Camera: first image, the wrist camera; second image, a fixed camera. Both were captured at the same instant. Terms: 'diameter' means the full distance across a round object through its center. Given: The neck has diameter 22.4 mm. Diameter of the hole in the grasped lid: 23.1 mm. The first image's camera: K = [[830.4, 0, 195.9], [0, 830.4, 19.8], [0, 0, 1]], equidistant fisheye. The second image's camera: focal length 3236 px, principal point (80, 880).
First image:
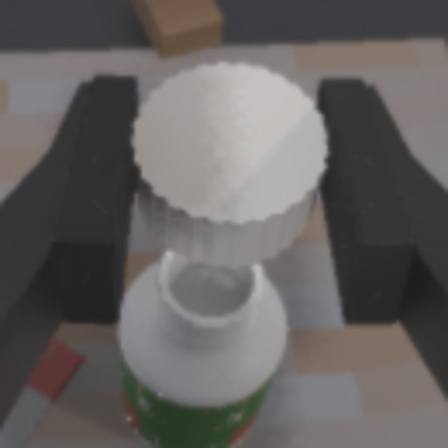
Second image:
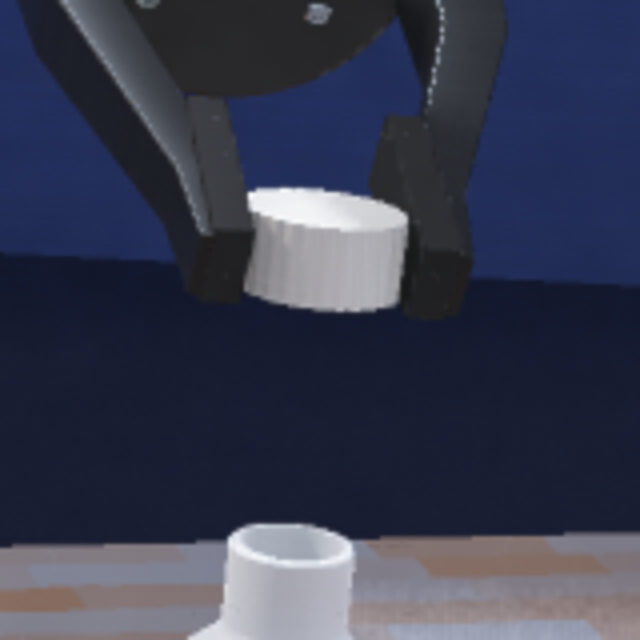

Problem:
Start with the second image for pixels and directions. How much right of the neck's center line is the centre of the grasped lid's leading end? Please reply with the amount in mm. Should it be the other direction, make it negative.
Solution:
-0.7
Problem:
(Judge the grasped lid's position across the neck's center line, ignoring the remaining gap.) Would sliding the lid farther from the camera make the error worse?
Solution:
Yes
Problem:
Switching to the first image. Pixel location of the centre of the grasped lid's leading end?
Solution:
(225, 187)
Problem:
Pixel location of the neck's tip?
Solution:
(210, 277)
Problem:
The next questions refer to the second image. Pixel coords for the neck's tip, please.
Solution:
(292, 543)
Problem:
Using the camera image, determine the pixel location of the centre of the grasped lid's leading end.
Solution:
(314, 288)
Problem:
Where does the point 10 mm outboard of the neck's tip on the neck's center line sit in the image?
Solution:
(297, 490)
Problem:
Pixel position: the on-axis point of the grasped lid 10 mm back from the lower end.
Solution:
(322, 231)
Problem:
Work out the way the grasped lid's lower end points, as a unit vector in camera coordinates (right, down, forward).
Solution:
[-0.10, 0.90, 0.41]
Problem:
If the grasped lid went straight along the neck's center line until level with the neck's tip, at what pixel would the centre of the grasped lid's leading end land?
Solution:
(289, 532)
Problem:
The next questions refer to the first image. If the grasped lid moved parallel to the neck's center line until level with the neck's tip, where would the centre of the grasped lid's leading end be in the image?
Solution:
(207, 303)
